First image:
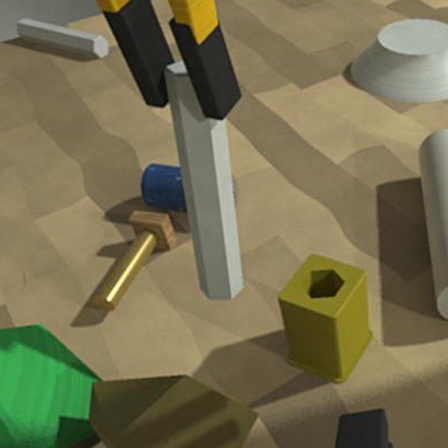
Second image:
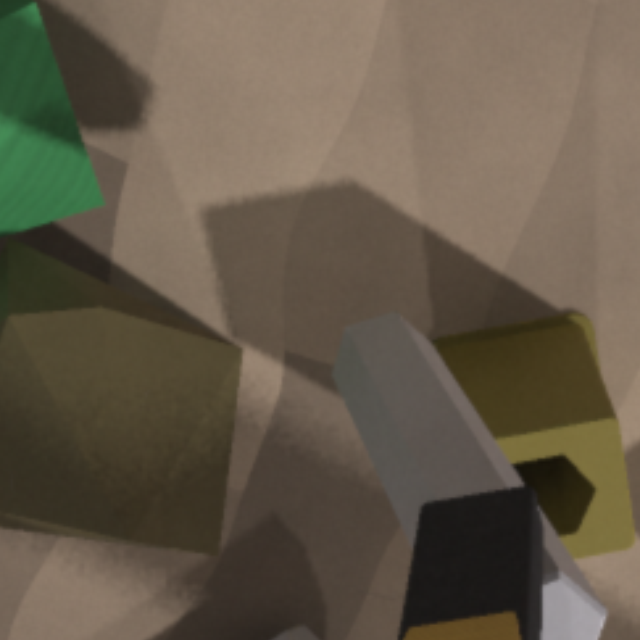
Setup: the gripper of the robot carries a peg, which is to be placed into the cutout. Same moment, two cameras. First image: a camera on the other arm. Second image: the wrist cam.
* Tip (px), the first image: [222, 290]
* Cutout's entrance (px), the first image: [322, 283]
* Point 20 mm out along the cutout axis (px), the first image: [318, 249]
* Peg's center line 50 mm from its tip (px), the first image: [207, 180]
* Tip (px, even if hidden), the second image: [380, 357]
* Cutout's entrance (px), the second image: [544, 499]
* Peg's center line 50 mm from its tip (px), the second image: [453, 487]
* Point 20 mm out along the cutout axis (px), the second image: [558, 557]
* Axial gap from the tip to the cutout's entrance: 3 mm
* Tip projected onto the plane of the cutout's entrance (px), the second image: [380, 349]
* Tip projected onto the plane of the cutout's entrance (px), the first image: [223, 295]

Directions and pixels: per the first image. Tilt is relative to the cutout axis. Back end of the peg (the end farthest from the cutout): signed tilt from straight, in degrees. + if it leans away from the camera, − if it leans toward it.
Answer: 8°

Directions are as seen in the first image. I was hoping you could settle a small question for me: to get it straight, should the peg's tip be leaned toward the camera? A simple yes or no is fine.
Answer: No

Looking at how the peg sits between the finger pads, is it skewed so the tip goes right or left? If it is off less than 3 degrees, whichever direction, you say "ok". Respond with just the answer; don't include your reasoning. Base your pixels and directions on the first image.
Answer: ok

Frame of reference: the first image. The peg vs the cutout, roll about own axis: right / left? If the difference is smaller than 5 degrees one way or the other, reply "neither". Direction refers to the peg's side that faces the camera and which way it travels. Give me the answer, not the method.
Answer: neither

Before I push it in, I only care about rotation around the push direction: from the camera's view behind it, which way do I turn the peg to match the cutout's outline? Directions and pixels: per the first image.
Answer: Clockwise

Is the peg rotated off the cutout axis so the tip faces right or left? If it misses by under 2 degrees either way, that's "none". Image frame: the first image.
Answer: Left

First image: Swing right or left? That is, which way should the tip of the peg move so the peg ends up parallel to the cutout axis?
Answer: Right

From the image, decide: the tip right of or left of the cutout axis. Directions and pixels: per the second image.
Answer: Left

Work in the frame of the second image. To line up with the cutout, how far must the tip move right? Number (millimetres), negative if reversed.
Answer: +25
